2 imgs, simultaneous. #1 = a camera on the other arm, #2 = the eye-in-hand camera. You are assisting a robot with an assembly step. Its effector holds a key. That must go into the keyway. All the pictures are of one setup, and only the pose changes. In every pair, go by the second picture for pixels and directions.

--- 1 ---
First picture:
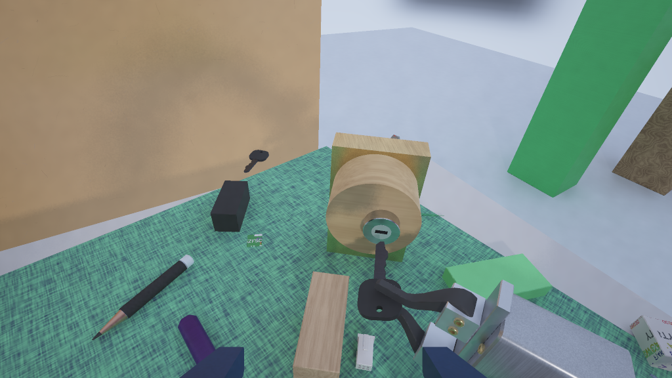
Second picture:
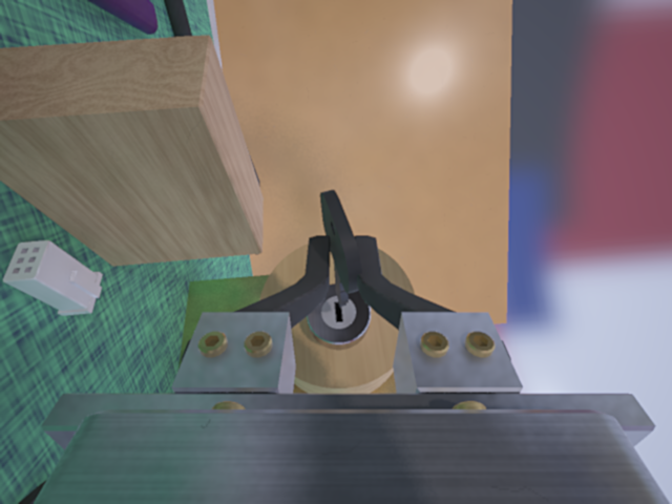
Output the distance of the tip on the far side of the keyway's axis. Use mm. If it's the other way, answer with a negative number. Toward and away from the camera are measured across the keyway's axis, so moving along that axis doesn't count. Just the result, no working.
-1
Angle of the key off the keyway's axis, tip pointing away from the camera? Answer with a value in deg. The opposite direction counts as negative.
-1
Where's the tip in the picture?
x=342, y=303
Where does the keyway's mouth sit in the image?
x=338, y=311
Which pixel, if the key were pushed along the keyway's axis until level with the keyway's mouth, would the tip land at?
x=342, y=313

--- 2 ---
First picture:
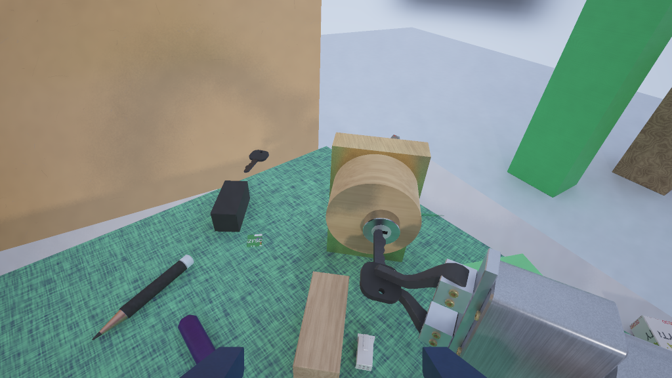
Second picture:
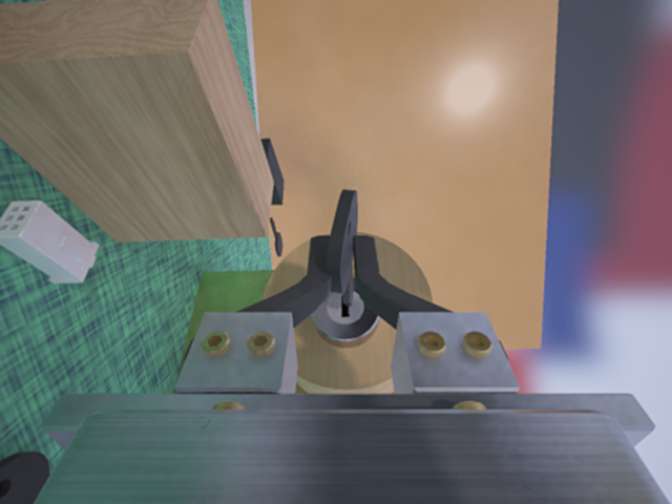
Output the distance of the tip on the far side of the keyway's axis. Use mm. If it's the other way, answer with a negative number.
1
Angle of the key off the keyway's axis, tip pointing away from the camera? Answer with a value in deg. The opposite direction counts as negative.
2
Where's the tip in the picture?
x=348, y=302
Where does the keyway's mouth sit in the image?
x=345, y=306
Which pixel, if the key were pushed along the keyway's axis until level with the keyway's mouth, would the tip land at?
x=349, y=302

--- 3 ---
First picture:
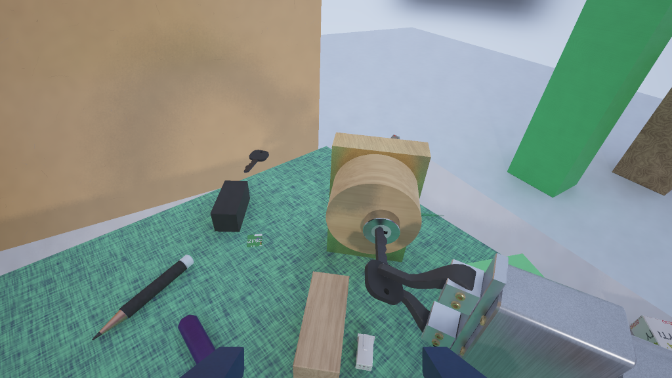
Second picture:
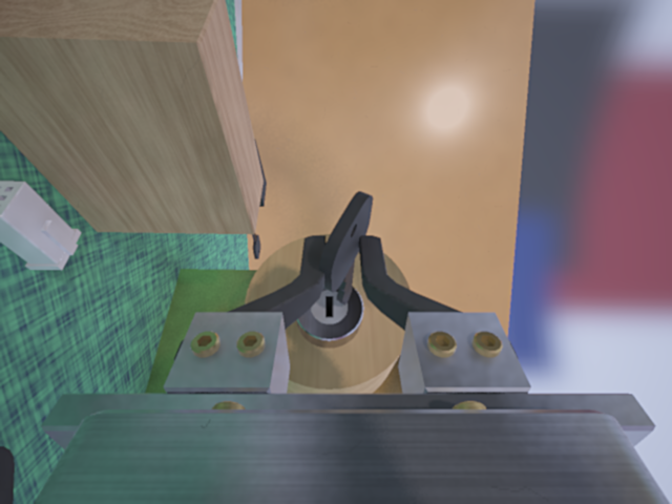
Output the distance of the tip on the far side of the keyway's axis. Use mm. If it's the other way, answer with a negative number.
2
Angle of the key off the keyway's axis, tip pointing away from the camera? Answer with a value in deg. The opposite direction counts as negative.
5
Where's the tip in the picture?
x=344, y=301
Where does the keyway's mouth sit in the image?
x=329, y=306
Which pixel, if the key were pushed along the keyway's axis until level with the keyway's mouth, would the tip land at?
x=343, y=303

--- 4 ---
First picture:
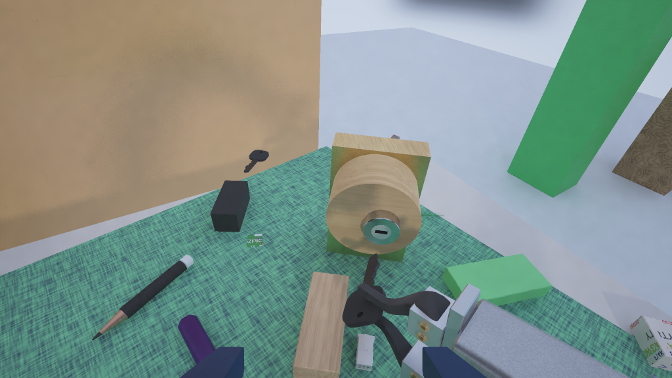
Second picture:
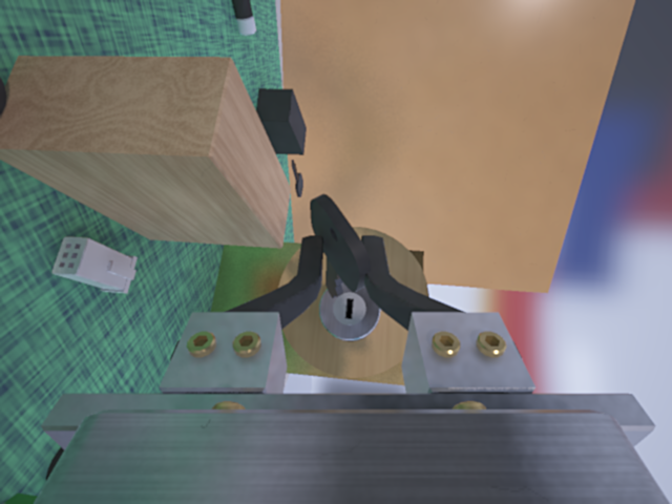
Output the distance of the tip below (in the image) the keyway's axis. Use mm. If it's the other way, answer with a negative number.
-3
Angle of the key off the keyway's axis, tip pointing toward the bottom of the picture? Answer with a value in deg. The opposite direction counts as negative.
7
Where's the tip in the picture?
x=333, y=294
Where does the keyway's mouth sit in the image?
x=349, y=308
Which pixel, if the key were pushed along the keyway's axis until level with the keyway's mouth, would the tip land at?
x=337, y=301
